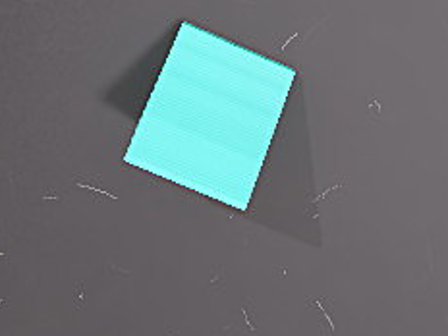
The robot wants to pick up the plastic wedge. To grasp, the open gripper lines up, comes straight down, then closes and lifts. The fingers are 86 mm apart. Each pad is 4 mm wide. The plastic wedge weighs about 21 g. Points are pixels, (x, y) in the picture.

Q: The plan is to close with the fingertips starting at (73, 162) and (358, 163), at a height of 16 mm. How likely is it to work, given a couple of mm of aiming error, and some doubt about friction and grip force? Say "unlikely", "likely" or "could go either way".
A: unlikely
